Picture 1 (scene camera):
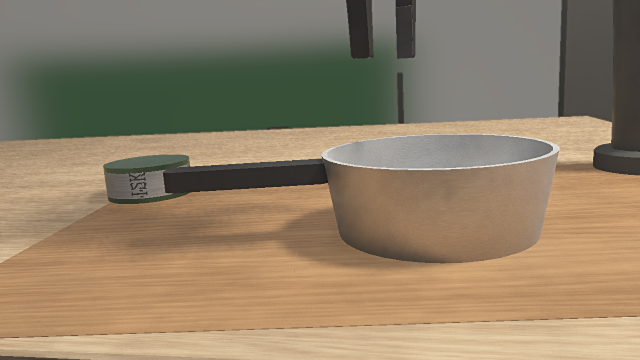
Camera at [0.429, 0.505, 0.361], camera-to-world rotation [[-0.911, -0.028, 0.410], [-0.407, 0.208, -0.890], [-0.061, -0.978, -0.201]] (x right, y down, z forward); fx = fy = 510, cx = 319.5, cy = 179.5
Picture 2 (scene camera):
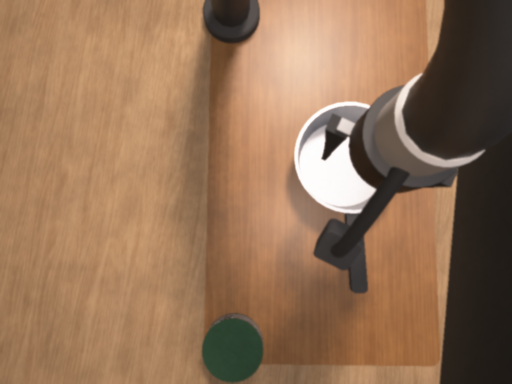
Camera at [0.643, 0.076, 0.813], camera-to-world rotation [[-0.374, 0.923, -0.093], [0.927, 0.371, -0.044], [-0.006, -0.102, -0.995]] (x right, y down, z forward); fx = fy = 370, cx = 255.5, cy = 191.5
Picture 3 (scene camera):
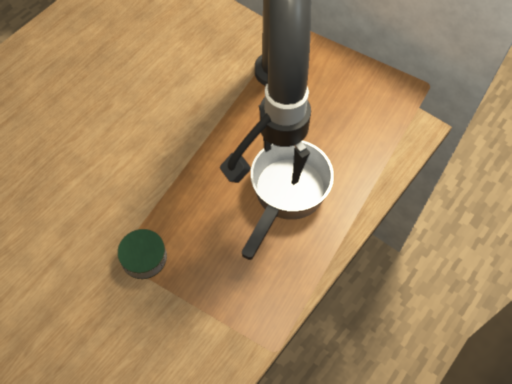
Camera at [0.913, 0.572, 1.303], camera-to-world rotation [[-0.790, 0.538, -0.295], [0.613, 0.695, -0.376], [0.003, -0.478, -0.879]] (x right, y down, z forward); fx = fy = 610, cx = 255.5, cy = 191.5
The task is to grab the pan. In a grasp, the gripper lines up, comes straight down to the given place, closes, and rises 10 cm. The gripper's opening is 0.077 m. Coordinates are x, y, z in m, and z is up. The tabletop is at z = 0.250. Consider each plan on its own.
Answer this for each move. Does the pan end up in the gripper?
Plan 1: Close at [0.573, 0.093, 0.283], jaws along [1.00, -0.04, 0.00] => No.
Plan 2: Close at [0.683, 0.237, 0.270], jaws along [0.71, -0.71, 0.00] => No.
